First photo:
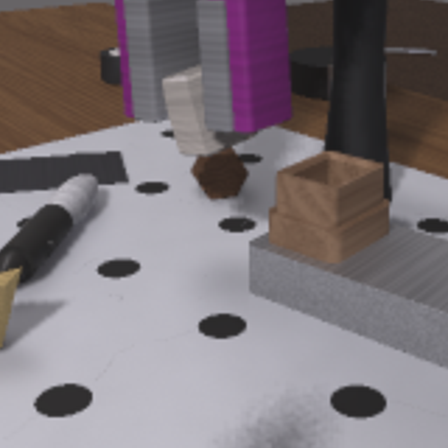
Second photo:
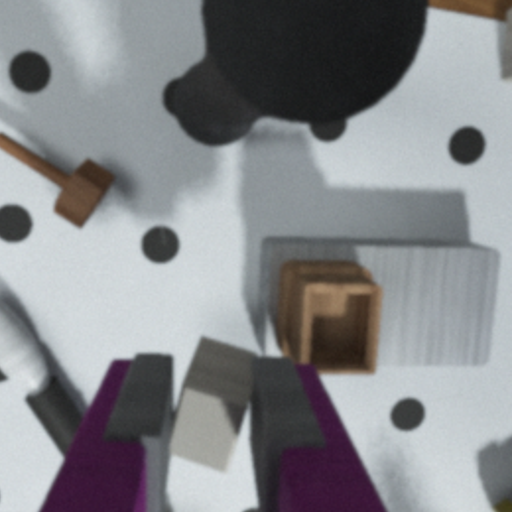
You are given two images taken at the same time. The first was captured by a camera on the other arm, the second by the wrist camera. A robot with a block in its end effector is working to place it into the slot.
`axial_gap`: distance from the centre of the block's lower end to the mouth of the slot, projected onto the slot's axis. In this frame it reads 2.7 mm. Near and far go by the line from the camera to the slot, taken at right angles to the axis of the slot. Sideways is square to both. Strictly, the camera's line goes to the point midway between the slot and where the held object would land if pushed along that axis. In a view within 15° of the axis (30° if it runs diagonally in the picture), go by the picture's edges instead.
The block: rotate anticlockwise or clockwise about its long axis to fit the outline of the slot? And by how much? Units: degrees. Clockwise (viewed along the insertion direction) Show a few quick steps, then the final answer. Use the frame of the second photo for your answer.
Across its leading end, its midline runs from (197, 366) to (244, 381)
Matched to the slot, that would run from (196, 371) to (245, 377)
So it's rolled about 12° clockwise
Answer: 12 degrees anticlockwise
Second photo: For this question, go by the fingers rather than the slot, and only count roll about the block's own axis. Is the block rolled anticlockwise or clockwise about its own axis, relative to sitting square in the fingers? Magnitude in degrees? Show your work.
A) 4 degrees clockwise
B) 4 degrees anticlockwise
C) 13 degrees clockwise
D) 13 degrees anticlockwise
Across its leading end, its midline runs from (197, 366) to (244, 381)
Square in the fingers, that would run from (196, 371) to (245, 376)
So it's rolled about 13° clockwise
Answer: C
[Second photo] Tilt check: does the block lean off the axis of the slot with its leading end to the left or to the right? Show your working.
Leading end at (220, 374)
20 mm back along its center line: (207, 422)
If it were straight, that would be at (230, 415)
The difference has a component of 24.6 px to the left
At about 4.67 px/mm, that's 24.6 / 4.67 = 5.3 mm
Its back end leans asin(5.3 / 20) = 15° that way, so its leading end points to the right
Answer: Right
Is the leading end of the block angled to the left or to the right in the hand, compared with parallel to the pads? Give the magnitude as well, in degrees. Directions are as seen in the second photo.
9 degrees right
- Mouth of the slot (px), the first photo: (331, 168)
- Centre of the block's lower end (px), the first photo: (219, 145)
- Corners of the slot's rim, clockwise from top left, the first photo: (287, 171), (329, 154), (373, 165), (333, 184)
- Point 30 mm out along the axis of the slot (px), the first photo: (333, 62)
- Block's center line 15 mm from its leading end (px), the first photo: (206, 95)
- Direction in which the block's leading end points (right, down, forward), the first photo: [0.24, 0.95, 0.17]
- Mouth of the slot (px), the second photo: (341, 330)
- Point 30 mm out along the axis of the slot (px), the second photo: (393, 383)
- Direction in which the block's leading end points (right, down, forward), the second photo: [0.19, -0.22, 0.96]
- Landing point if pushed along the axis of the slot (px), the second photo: (219, 369)
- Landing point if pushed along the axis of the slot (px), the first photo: (220, 154)
